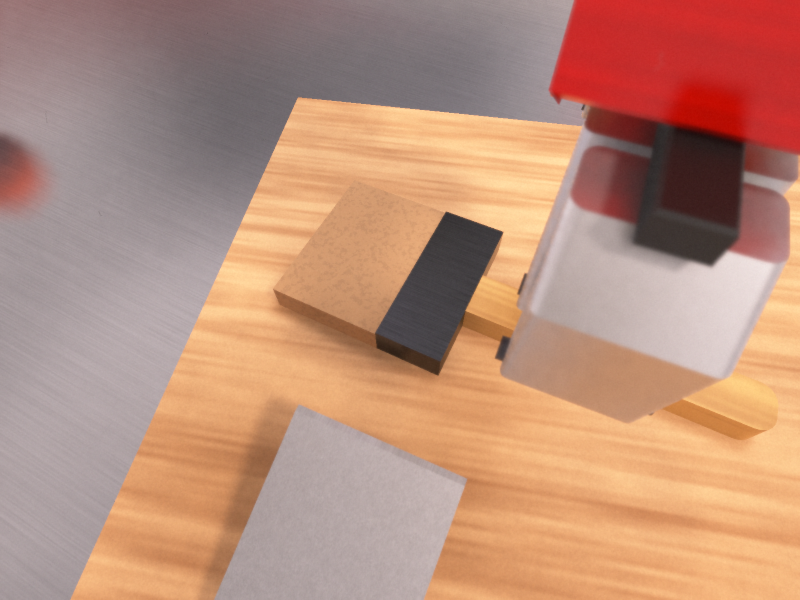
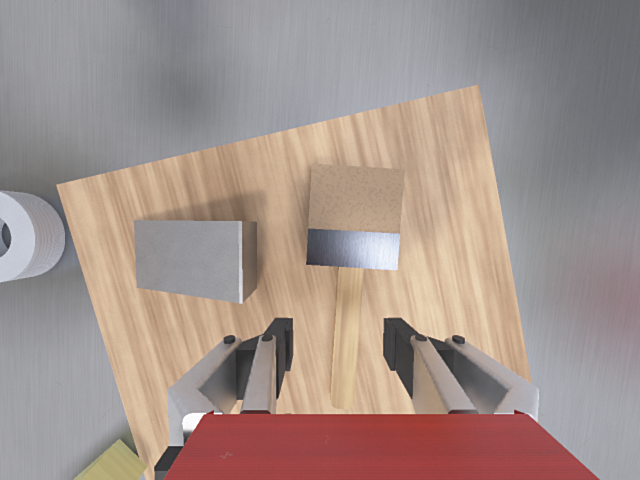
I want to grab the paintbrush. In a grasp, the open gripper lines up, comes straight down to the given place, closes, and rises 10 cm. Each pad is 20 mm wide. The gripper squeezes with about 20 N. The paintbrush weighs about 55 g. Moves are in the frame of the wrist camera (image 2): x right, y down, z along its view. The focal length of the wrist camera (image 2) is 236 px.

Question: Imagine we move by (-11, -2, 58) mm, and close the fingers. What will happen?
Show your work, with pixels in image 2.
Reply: Open fingertips: (287, 302) and (348, 302)
Their height above the table: 1 mm
Way in: a finger hits the paintbrush at (350, 320).
Answer: A finger hits the paintbrush on the way in.
